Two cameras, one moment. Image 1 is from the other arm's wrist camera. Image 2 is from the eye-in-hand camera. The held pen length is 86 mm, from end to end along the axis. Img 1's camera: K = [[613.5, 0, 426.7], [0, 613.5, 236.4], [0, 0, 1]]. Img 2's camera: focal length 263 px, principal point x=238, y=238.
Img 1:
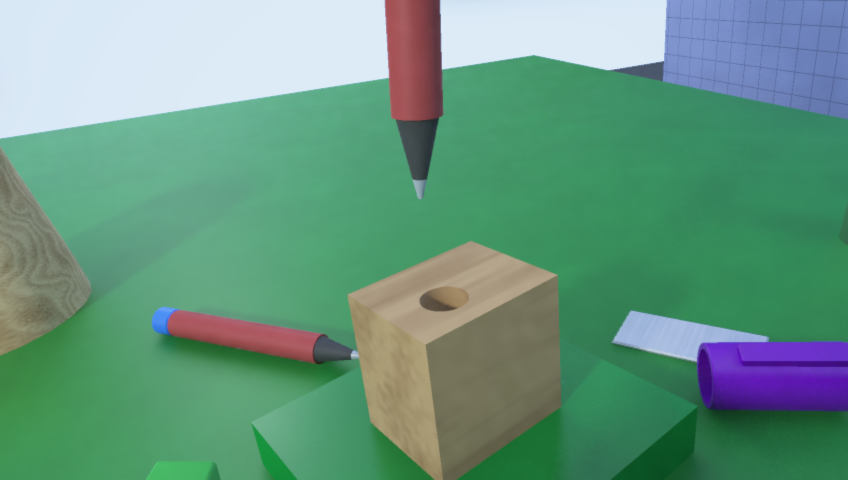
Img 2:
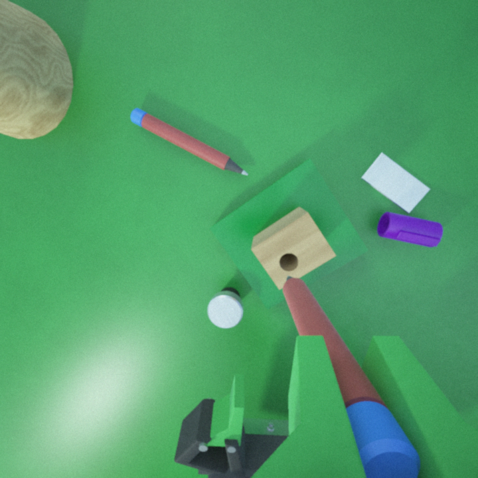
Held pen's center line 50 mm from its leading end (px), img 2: x=318, y=334
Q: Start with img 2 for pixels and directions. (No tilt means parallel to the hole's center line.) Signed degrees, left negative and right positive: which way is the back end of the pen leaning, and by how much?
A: +5°
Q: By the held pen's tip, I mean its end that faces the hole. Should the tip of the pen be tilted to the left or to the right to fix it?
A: The tip should be tilted to the right.
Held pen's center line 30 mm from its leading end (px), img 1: x=413, y=33
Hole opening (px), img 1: x=444, y=298
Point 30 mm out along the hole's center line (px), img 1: x=428, y=158
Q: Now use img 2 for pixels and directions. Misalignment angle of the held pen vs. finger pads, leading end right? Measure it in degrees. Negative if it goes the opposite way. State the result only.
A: 0
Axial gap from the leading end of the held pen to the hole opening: 22.4 mm
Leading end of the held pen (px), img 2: x=288, y=276
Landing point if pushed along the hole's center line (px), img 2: x=284, y=262
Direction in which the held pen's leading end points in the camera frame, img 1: [0.04, 0.93, 0.37]
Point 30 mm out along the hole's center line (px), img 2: x=295, y=282
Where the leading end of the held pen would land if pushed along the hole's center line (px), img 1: x=432, y=300
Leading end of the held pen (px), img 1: x=420, y=198
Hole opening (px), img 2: x=288, y=262
